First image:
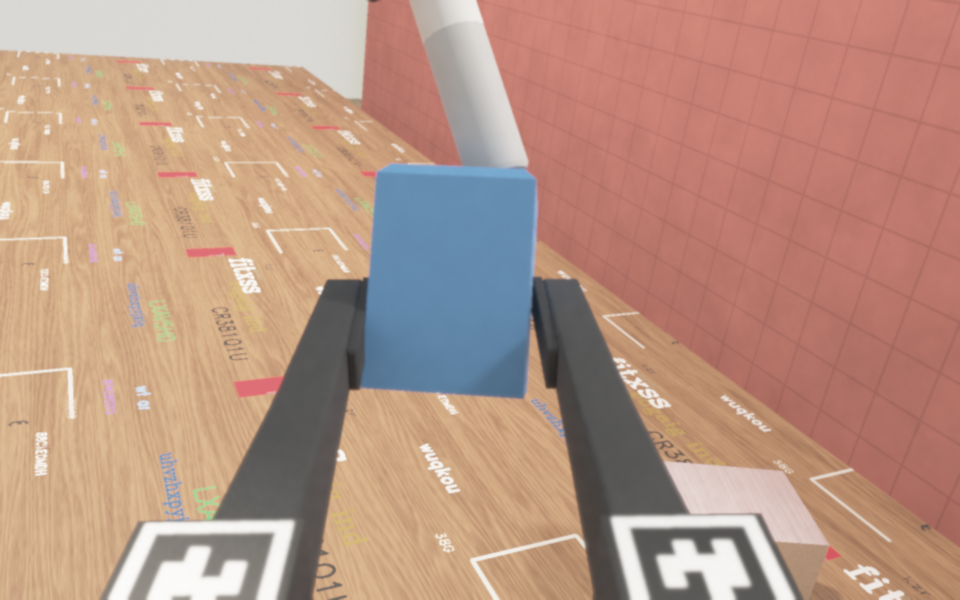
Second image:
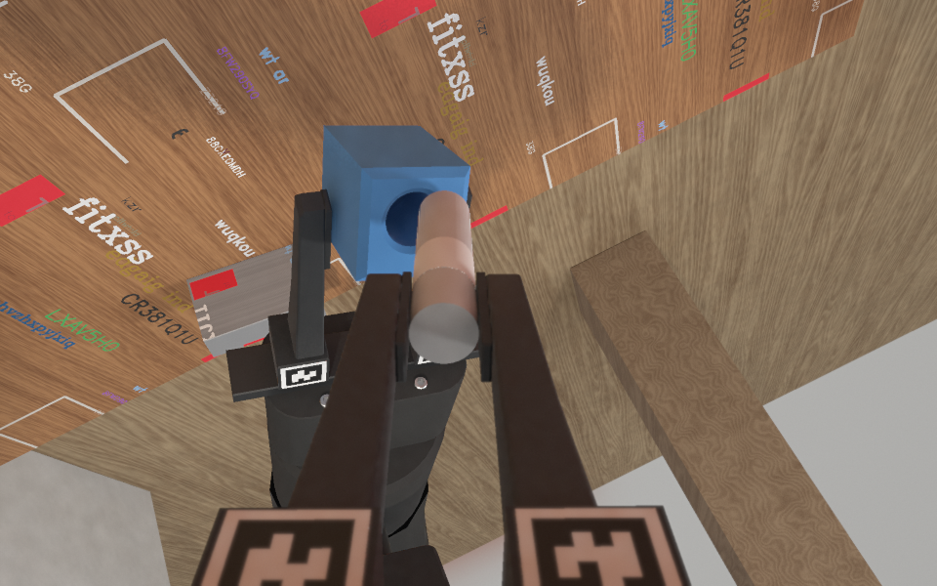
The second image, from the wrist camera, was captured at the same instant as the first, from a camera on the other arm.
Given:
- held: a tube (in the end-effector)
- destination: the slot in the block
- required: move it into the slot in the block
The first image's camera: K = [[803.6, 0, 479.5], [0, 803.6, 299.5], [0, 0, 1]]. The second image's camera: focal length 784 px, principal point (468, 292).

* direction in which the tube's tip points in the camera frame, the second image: [-0.03, -0.45, 0.89]

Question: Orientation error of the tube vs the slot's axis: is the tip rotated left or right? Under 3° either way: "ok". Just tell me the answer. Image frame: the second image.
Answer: right

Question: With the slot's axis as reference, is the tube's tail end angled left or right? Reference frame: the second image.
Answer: left
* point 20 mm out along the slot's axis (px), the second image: (445, 254)
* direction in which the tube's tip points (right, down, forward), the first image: [0.30, 0.95, -0.07]

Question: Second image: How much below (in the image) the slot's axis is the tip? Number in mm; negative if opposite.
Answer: -2.0
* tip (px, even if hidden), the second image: (444, 213)
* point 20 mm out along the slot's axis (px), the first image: (471, 80)
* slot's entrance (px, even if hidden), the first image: (464, 183)
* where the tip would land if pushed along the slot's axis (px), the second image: (441, 210)
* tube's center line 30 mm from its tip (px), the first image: (453, 33)

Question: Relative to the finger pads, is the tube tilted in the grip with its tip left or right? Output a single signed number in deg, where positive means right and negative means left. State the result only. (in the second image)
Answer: 0
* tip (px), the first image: (499, 176)
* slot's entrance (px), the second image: (415, 221)
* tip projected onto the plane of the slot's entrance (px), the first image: (498, 187)

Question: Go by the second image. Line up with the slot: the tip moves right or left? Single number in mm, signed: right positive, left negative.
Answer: -6.7

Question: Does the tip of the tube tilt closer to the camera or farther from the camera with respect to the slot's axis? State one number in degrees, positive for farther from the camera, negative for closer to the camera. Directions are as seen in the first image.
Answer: -1
